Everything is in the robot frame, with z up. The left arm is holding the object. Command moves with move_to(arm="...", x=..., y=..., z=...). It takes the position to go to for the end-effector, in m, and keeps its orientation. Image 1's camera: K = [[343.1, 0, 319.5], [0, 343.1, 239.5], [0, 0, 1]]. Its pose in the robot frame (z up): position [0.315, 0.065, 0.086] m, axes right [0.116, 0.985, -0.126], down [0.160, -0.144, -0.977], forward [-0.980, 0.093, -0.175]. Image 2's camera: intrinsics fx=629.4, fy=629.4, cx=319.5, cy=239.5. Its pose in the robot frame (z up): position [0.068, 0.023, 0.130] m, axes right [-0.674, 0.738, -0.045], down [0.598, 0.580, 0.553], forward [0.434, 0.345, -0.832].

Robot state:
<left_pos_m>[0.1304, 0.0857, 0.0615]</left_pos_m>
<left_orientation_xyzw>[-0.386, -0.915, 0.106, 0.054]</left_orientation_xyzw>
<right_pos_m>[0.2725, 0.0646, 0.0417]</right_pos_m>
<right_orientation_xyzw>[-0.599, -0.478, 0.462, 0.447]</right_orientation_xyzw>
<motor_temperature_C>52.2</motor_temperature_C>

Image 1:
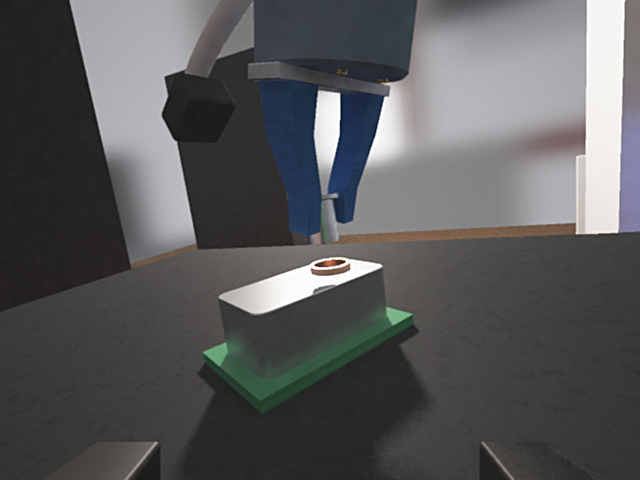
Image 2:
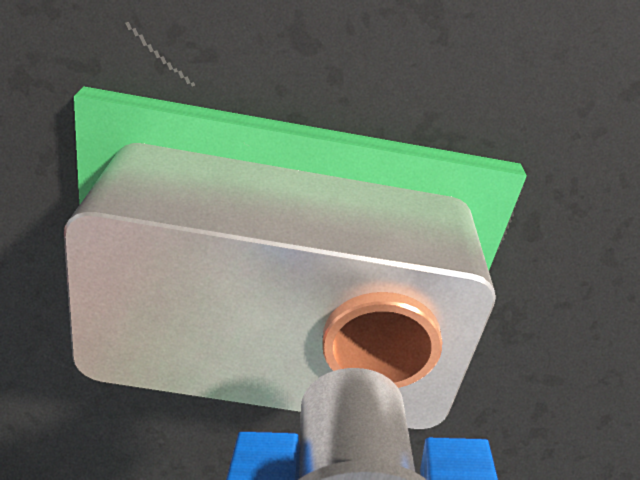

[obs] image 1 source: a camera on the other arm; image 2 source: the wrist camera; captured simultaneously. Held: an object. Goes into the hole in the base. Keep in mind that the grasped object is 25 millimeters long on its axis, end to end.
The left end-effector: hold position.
move_to(arm="left", x=0.1304, y=0.0857, z=0.0615)
